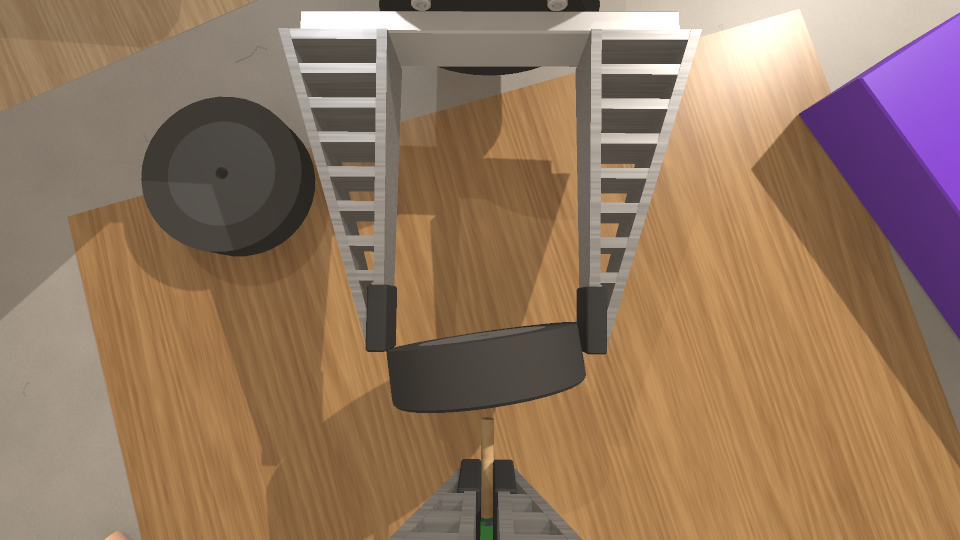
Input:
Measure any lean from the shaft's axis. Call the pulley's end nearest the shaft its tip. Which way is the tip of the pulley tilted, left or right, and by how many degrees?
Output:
Right, 9 degrees
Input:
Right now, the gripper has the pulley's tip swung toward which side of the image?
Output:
Right
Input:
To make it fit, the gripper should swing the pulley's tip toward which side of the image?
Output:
Left
